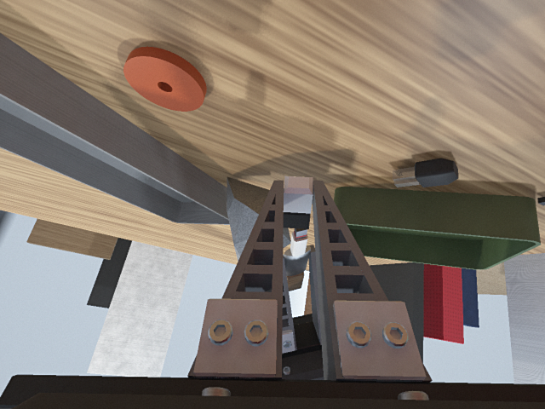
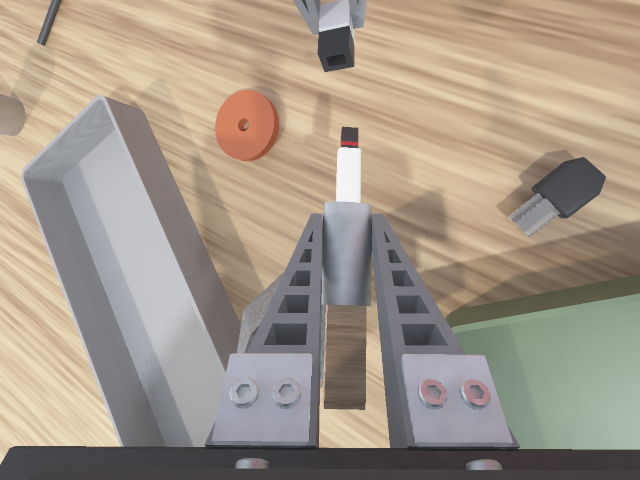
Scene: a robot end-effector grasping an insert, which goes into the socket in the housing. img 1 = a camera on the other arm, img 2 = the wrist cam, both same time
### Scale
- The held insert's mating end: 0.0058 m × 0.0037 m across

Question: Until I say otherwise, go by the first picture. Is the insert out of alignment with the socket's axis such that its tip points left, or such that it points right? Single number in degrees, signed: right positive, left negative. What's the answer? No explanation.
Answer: 2

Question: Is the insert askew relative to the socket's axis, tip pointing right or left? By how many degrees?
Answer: Right, 2°

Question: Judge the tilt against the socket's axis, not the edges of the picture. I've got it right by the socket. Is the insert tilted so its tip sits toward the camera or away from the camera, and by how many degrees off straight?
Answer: Tip toward the camera, 6°

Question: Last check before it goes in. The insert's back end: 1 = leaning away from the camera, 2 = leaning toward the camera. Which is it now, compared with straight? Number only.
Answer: 1

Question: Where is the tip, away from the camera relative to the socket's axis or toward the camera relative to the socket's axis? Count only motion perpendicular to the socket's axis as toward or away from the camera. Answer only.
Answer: Away

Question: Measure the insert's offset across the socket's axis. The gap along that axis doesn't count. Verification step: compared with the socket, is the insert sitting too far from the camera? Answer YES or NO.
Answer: YES

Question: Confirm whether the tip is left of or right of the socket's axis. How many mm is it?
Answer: Right, 2.4 mm

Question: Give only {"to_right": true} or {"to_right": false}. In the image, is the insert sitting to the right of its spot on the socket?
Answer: {"to_right": true}

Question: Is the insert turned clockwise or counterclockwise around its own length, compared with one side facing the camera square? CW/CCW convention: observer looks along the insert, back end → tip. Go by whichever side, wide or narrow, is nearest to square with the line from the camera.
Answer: Clockwise

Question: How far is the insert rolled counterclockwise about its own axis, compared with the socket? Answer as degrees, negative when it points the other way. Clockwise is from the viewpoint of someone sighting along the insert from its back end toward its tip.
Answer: -19
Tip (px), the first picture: [301, 227]
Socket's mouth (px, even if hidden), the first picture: [296, 220]
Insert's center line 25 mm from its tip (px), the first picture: [297, 248]
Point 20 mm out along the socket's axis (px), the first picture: [295, 244]
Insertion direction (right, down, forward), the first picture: [-0.01, -0.65, -0.76]
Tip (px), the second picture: [349, 129]
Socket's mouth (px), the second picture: [336, 60]
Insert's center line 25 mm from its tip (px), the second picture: [348, 197]
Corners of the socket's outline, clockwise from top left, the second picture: [325, 57], [343, 53], [346, 63], [328, 66]
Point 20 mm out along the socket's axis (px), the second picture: [334, 108]
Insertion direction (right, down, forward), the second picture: [0.03, -0.94, 0.34]
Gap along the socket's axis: 21.1 mm
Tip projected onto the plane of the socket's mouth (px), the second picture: [350, 81]
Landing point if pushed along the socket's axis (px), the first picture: [303, 201]
